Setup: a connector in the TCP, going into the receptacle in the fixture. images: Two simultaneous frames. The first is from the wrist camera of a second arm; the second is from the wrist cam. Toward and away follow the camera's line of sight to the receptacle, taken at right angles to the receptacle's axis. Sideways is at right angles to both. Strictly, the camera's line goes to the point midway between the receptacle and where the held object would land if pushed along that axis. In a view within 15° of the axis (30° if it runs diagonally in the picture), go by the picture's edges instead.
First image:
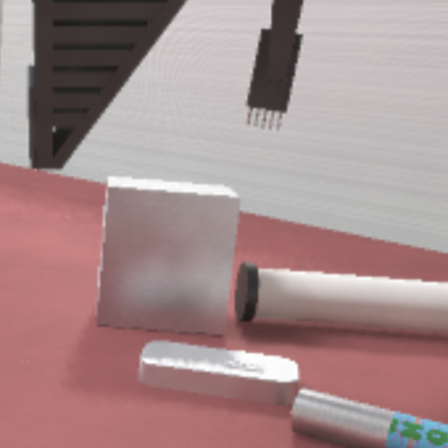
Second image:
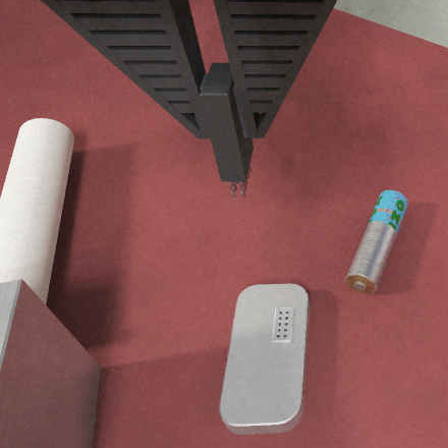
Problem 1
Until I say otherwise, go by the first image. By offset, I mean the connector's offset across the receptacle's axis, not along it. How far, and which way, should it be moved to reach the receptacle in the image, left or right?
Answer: 3.9 mm right

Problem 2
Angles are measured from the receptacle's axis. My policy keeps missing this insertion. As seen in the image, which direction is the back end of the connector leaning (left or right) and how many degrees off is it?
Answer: Right, 4.7 degrees

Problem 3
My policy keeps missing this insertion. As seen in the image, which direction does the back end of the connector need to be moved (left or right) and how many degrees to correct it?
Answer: Left, 4.7 degrees

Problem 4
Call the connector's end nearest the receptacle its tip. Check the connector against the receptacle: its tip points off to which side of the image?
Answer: Left
